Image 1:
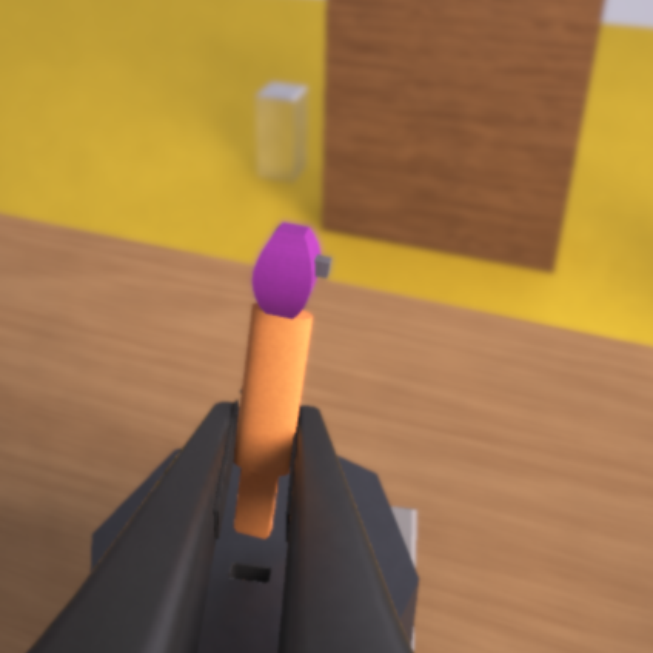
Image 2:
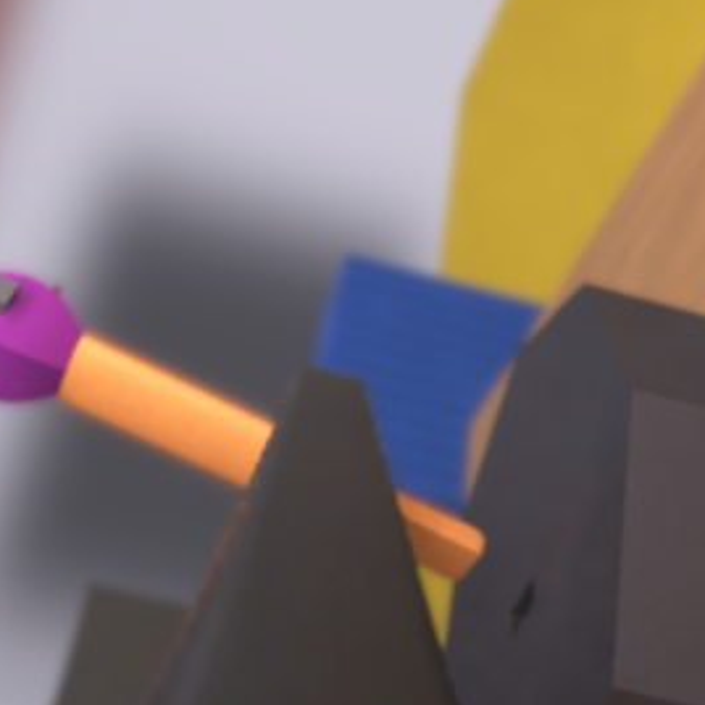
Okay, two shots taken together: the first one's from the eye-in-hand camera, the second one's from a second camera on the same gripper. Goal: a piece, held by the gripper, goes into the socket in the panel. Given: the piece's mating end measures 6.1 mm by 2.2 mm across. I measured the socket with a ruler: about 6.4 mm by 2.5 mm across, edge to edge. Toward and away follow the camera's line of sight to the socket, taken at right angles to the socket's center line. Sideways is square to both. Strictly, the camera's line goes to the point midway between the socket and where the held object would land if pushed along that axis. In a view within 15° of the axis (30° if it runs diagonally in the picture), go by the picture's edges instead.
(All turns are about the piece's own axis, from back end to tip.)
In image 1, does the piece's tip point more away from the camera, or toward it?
Away
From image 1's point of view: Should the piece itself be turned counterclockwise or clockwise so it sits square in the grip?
Counterclockwise
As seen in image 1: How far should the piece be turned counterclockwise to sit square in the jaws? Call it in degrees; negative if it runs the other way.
+8
